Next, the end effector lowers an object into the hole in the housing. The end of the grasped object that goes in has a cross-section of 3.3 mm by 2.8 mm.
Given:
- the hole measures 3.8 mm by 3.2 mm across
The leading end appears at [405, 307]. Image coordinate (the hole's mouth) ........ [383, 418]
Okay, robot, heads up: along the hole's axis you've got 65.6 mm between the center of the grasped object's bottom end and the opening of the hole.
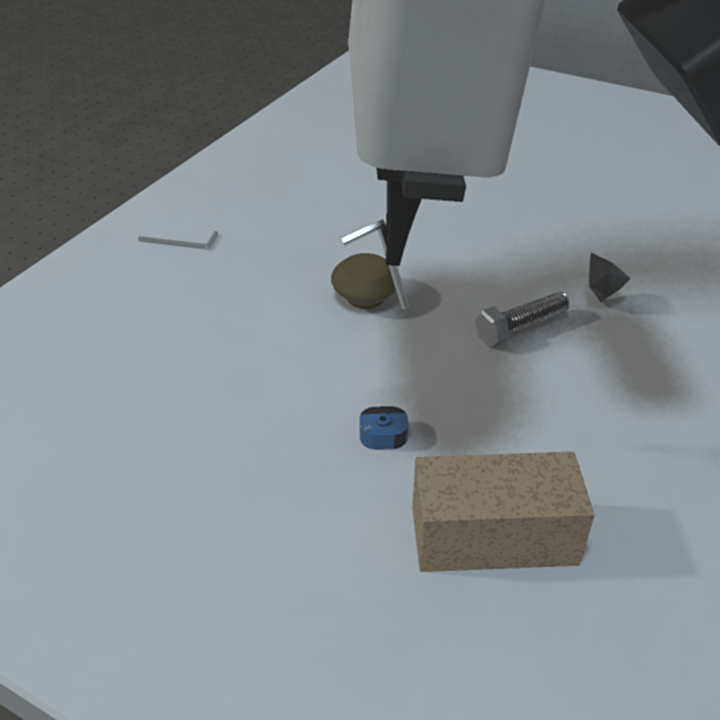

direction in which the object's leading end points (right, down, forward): [0.25, 0.65, 0.72]
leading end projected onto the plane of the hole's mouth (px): [400, 418]
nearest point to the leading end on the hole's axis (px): [386, 307]

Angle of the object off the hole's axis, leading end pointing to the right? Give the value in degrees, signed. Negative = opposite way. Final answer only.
14

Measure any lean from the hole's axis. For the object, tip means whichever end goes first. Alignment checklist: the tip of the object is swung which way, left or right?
right

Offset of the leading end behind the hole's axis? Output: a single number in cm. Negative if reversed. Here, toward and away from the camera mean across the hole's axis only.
0.05

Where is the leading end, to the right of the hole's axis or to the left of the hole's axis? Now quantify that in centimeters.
right, 0.81 cm

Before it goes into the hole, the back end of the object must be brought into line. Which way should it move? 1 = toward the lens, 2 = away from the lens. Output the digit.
2

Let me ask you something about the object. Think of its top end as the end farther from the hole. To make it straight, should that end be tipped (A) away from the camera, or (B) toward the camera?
A

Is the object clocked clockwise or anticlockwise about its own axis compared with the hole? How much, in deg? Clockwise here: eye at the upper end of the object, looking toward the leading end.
Hard to tell from this view: somewhere between 22° clockwise and 25° anticlockwise. A closer look or another angle would help.
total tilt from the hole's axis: 16°
